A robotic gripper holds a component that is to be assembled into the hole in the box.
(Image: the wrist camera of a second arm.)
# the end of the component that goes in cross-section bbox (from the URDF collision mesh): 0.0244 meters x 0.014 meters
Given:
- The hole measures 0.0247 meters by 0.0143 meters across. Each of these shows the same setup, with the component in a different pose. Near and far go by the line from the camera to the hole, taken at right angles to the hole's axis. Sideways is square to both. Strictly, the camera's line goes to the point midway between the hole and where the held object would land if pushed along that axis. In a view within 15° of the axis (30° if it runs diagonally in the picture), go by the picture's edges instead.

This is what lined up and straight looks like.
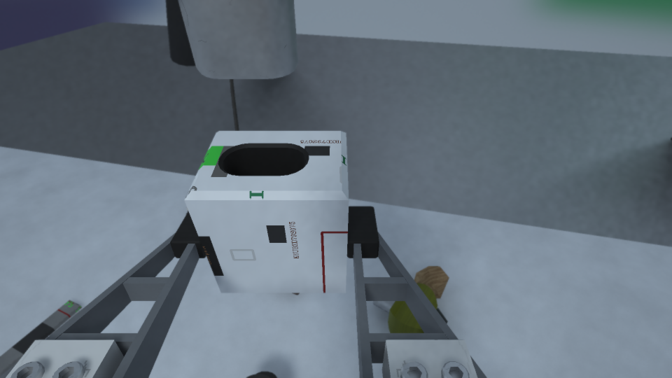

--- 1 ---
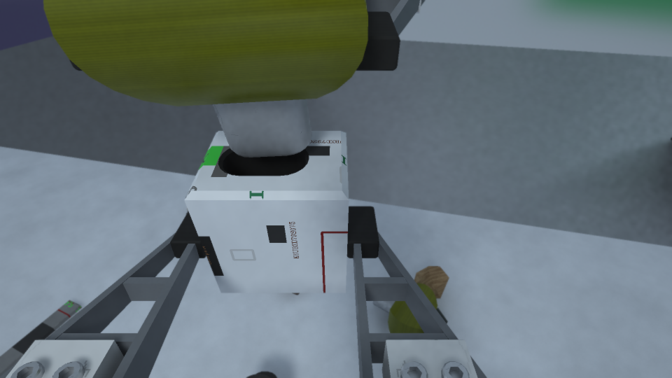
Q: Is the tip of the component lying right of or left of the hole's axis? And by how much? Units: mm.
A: right, 2.9 mm

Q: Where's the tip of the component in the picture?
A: [271, 140]

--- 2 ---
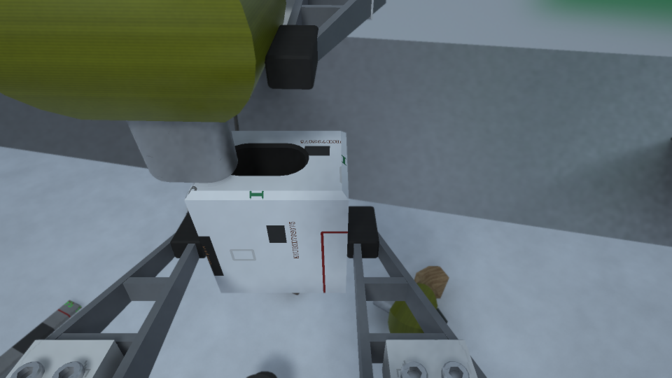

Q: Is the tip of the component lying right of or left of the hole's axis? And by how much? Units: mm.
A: left, 19.3 mm

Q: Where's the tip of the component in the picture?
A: [195, 167]

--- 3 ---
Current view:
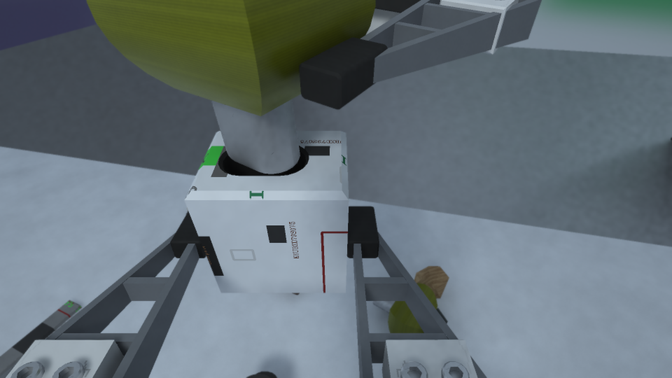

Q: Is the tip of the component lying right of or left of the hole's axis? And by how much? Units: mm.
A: 0.0 mm

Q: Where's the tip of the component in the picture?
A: [263, 155]
